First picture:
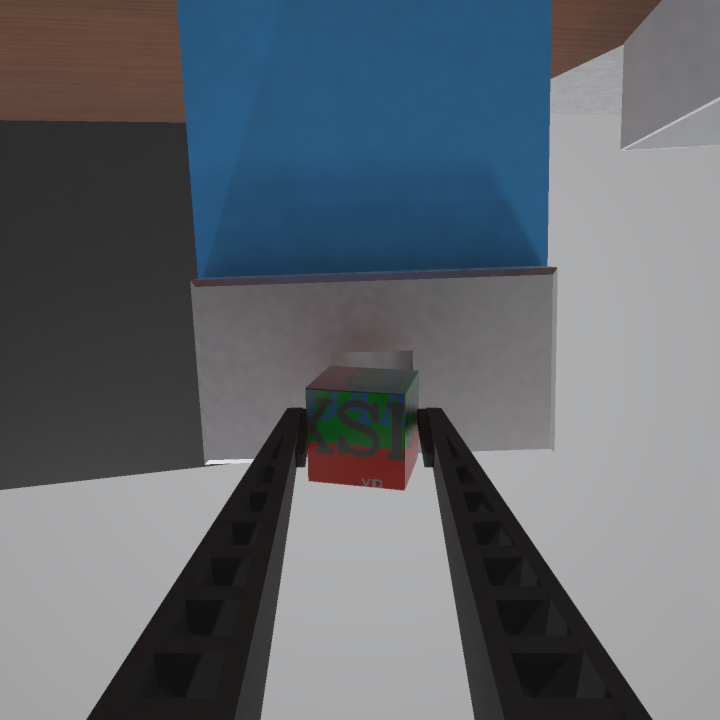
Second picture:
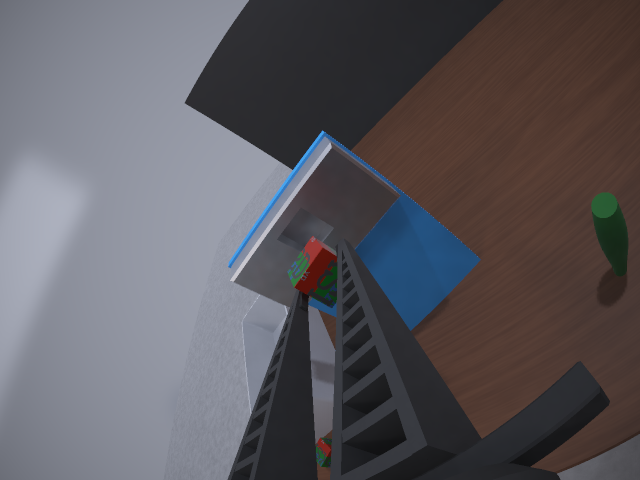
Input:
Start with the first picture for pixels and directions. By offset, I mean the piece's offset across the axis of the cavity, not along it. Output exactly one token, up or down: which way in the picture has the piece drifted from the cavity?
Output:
up

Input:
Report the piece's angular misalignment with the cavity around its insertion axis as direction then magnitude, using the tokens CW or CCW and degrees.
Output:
CW 2

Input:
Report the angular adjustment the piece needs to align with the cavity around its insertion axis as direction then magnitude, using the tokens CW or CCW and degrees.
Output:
CCW 2

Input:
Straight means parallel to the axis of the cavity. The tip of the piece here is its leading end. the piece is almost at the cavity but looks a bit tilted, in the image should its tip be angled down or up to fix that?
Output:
its tip should be angled down.

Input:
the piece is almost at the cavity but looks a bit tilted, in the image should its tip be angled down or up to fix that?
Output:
its tip should be angled down.

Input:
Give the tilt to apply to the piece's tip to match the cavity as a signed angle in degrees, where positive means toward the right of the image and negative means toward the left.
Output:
-14°
